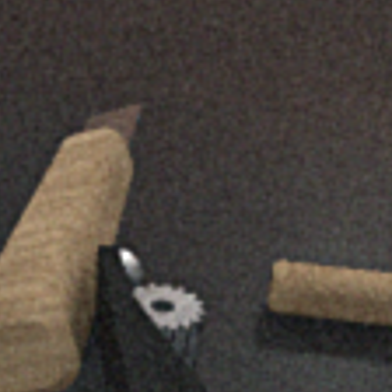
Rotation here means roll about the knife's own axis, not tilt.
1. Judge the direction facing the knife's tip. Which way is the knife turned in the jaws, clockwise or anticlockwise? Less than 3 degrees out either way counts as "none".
clockwise
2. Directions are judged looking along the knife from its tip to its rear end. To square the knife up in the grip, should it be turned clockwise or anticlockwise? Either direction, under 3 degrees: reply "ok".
anticlockwise
